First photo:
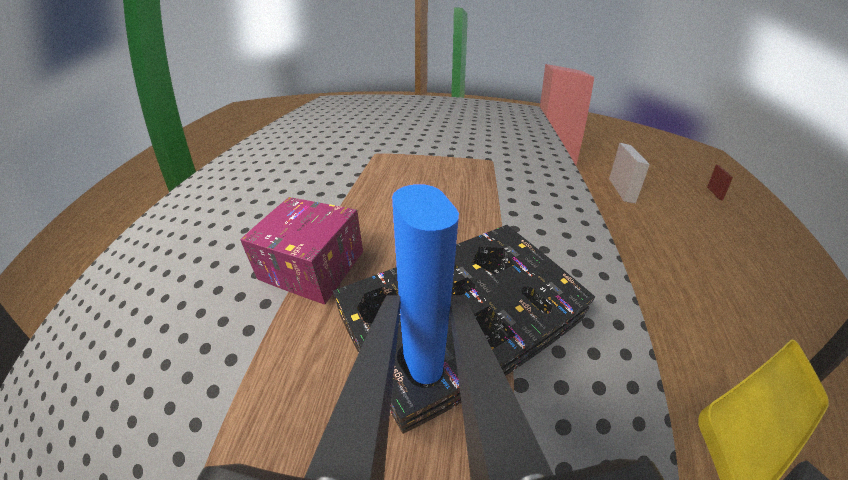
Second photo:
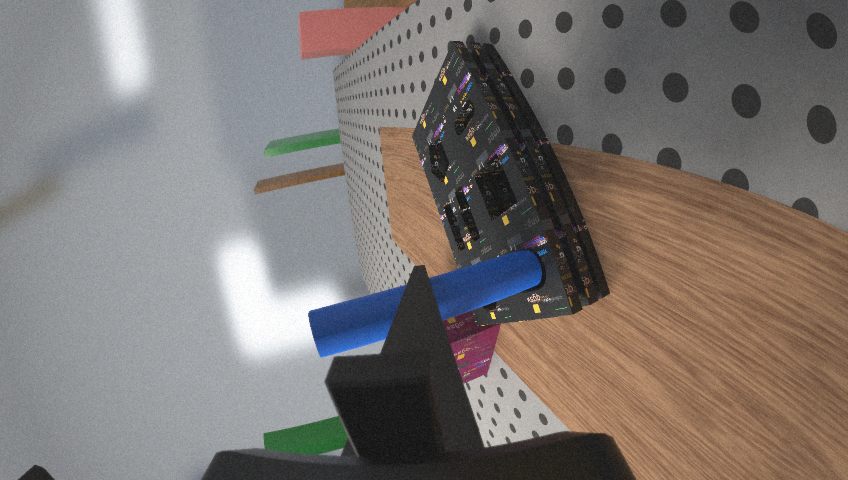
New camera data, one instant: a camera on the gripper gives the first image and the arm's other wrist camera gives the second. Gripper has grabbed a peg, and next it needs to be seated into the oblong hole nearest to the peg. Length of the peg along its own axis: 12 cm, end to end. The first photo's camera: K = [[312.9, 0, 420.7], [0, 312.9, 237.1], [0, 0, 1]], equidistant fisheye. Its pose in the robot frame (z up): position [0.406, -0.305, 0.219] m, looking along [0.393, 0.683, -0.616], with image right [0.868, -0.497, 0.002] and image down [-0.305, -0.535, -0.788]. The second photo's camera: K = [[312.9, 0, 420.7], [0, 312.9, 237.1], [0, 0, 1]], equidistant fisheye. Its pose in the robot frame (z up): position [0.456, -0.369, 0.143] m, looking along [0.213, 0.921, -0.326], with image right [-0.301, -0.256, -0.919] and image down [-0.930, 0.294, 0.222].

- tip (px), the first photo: [422, 361]
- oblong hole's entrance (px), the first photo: [420, 363]
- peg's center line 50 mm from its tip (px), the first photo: [423, 316]
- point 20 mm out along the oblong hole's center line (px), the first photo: [420, 348]
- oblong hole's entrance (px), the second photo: [525, 271]
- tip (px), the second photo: [522, 268]
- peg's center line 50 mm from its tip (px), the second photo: [447, 294]
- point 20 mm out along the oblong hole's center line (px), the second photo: [498, 281]
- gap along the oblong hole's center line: 1.1 mm
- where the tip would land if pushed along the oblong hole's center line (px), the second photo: [524, 268]
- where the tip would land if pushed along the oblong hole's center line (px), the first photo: [422, 362]
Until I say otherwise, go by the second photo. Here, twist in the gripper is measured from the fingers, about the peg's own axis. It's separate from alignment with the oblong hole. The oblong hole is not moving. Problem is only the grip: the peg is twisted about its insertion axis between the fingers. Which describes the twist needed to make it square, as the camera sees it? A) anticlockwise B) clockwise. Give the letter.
B
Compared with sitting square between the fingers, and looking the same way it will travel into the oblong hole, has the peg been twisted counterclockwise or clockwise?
counterclockwise
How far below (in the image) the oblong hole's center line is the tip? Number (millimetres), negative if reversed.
-2.2
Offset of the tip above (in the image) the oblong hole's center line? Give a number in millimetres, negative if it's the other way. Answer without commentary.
2.2
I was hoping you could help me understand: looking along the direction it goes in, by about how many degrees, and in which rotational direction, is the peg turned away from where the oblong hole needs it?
10° clockwise
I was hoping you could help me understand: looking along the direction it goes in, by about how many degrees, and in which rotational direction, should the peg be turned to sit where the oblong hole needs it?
10° counterclockwise
